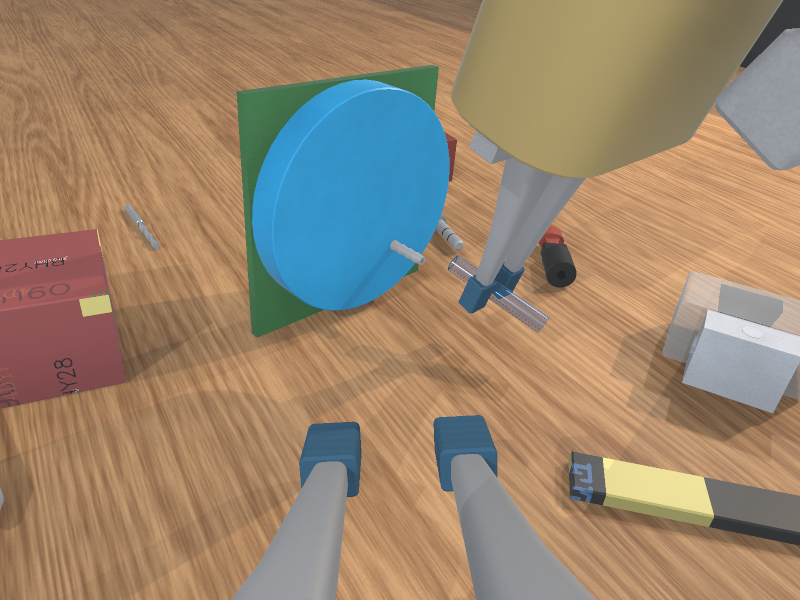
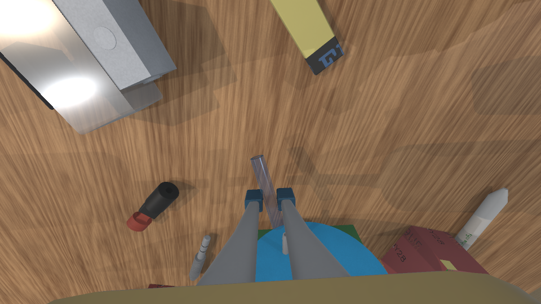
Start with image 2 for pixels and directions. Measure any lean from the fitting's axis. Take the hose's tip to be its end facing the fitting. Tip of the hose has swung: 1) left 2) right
2

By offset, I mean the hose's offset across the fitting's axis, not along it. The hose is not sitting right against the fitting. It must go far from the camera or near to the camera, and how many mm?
Far from the camera, by 4.0 mm.

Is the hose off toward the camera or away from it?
toward

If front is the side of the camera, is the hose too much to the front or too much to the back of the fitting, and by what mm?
Too much to the front, 4.0 mm.

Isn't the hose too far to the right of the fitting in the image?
No

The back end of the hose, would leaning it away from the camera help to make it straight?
No

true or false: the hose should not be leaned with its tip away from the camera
false
